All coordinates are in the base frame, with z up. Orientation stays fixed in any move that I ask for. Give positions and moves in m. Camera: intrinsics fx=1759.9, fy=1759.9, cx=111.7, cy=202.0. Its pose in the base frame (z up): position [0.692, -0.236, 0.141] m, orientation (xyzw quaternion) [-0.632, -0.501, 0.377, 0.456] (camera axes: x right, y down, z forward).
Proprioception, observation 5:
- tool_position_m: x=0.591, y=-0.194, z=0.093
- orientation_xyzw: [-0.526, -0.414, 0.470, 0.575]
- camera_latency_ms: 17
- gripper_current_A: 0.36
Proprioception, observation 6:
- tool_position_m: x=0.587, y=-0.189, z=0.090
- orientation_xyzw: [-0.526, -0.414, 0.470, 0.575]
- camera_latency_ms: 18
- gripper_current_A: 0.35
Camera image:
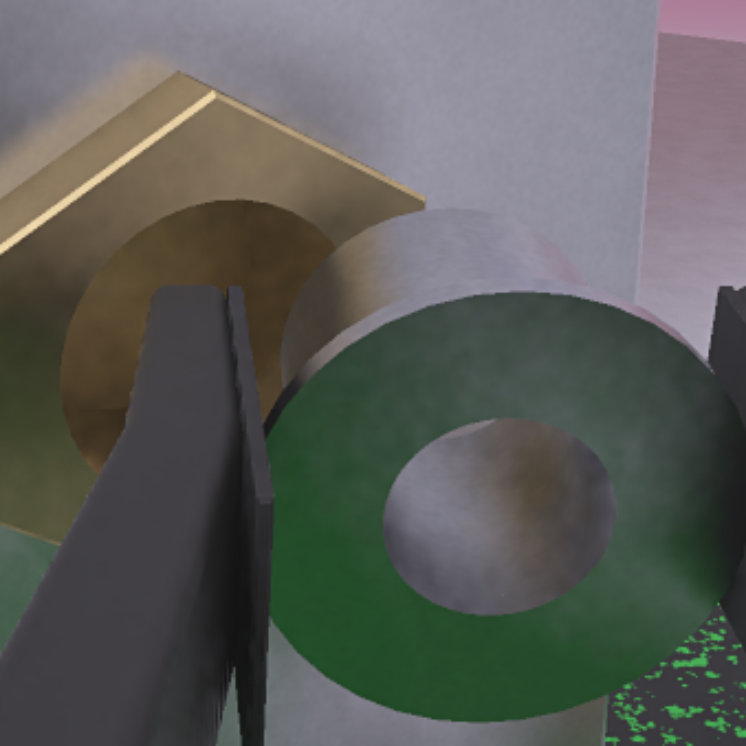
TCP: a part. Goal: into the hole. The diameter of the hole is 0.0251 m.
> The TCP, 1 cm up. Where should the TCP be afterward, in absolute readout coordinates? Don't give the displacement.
x=0.587, y=-0.189, z=0.100

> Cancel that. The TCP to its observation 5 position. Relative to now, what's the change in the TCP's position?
x=0.004, y=-0.005, z=0.003

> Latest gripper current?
0.35 A
